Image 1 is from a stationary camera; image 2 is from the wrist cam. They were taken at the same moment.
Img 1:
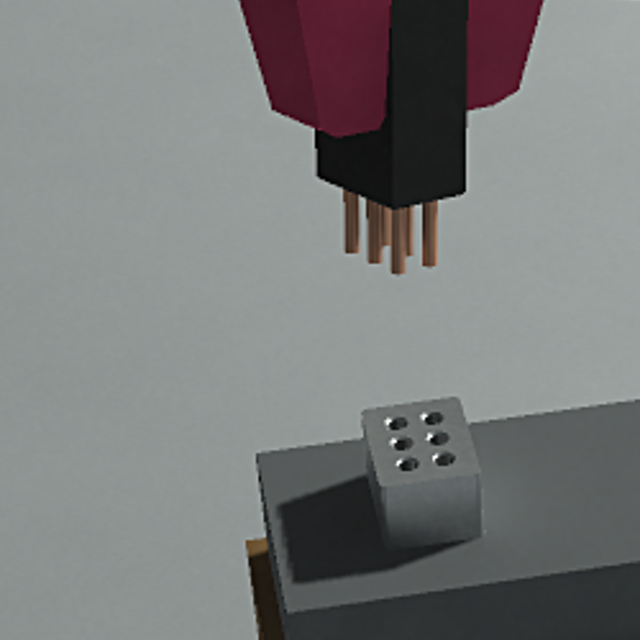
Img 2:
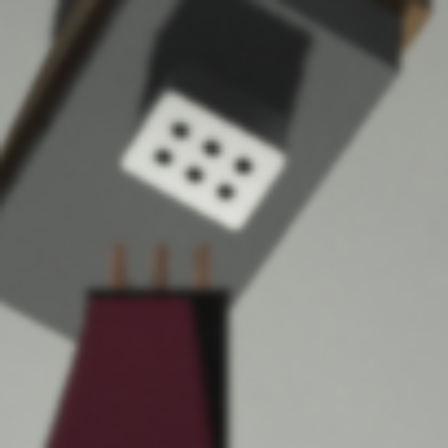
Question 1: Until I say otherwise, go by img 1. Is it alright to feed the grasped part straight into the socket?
No. Tilt the grasped part's tail end 4° to the left and 12° nearer to the camera, pivoting on its leading end. Twist it 29° clockwise, as seen from its tail end. Move the grasped part 1.4 mm to the right and 1.8 mm further from the camera. Then slide it straight in.
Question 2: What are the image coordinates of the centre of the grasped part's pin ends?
(390, 257)
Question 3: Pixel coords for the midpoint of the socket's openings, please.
(420, 440)
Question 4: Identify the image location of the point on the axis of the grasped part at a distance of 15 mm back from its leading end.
(390, 91)
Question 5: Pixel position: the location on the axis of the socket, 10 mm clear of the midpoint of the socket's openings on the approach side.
(413, 352)
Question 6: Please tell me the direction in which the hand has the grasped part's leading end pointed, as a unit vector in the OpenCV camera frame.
[-0.01, 0.86, 0.51]
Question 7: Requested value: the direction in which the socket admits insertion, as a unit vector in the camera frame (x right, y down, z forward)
[0.05, 0.73, 0.68]
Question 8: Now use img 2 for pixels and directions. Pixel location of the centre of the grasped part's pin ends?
(161, 264)
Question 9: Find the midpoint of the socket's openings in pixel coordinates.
(203, 161)
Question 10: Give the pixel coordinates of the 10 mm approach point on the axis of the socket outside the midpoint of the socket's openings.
(188, 216)
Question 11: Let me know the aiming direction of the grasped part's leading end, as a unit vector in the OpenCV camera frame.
[-0.02, -0.57, 0.82]
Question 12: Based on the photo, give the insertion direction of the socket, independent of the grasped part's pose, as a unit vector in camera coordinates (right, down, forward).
[0.10, -0.40, 0.91]
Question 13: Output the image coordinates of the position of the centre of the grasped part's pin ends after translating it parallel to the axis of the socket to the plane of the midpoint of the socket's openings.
(196, 141)
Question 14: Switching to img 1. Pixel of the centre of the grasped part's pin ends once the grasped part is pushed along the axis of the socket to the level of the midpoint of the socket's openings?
(406, 452)
